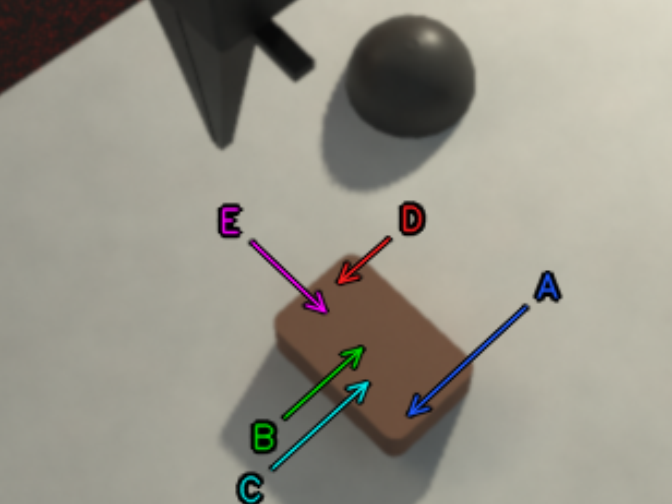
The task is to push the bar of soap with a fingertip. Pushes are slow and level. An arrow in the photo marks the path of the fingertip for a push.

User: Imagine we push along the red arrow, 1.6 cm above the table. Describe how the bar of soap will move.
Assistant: It slides, and turns counterclockwise by about 15° (seen from above).
